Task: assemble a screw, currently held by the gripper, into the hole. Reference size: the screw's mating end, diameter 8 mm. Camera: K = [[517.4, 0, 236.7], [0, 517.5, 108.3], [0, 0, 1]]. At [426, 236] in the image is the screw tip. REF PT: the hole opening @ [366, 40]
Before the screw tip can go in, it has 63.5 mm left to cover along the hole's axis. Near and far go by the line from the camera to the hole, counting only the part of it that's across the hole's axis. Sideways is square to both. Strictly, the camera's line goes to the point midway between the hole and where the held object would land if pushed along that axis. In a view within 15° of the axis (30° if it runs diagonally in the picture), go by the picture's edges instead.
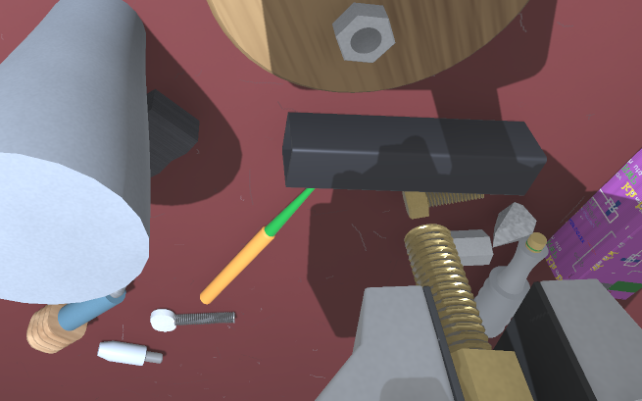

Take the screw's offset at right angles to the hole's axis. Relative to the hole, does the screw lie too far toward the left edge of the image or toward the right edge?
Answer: It lies too far toward the left edge.
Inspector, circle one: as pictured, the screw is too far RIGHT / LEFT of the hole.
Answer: Left
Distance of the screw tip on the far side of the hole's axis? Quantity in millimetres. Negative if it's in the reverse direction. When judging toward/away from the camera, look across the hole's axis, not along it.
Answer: -2
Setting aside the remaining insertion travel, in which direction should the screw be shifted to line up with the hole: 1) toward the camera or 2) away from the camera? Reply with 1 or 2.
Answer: 2
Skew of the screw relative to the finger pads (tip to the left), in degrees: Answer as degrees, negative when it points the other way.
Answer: -1
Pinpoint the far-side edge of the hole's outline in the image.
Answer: [370, 52]
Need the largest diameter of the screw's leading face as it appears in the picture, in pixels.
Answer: 46 px
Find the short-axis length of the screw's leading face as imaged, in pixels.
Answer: 25 px
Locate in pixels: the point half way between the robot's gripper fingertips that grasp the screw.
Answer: [461, 325]
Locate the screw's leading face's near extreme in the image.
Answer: [422, 224]
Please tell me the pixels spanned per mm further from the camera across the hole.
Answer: 3.0
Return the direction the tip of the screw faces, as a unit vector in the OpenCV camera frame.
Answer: [0.00, -0.66, 0.75]
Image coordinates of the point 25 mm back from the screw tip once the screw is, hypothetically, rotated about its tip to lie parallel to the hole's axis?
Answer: [478, 391]
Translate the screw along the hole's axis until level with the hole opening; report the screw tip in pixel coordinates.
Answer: [359, 35]
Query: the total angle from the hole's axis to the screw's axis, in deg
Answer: 1°
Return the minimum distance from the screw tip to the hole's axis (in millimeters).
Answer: 3 mm
